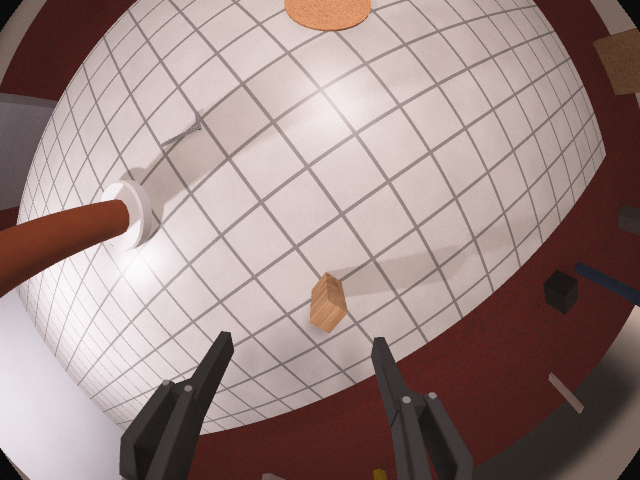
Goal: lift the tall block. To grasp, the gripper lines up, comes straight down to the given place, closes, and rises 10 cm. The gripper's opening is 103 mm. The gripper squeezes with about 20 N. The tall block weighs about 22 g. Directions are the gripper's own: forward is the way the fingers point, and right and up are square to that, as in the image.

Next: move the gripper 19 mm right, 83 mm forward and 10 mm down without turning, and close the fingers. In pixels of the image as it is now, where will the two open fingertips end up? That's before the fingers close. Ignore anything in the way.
[275, 302] and [373, 304]

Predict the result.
It's held firmly, and lifts cleanly.
